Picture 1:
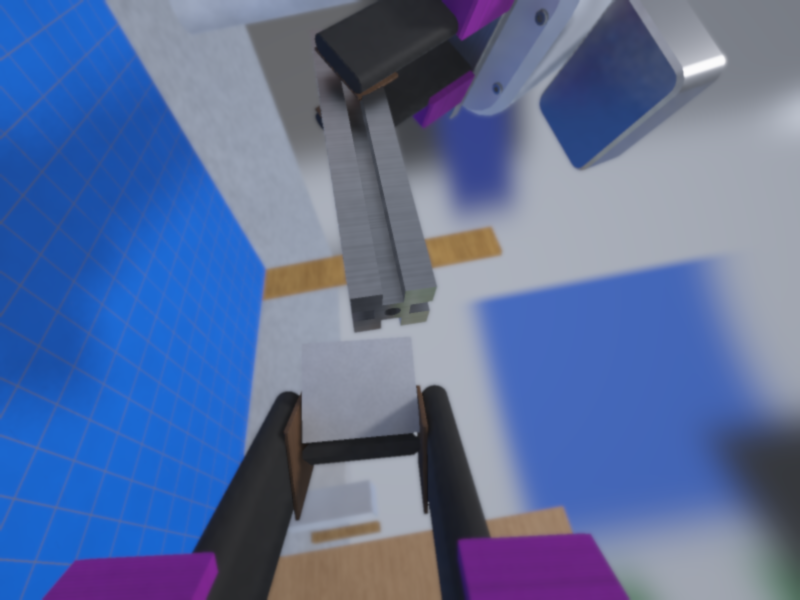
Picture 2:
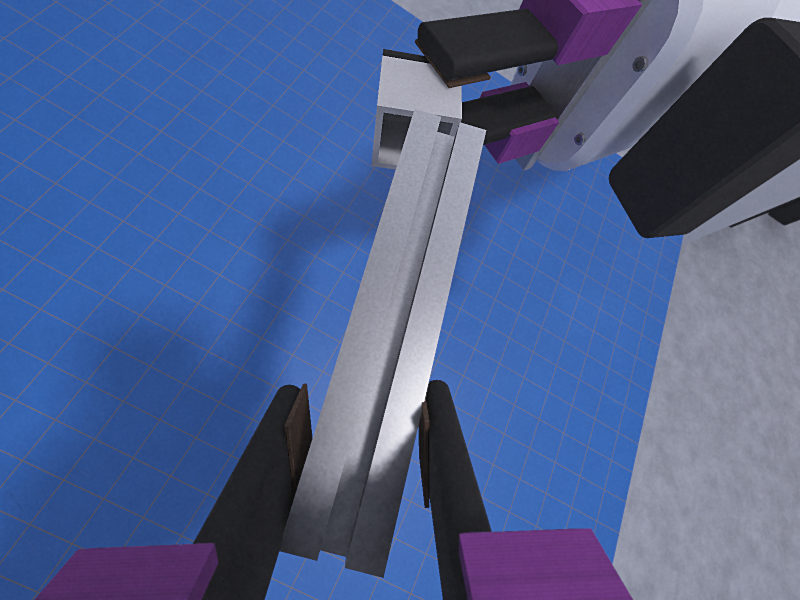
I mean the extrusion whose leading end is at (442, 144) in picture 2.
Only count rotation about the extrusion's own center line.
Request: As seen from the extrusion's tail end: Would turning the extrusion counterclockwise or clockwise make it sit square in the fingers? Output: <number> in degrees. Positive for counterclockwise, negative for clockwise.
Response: 6

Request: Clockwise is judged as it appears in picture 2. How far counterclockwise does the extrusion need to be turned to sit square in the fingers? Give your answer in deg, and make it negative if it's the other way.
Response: 6
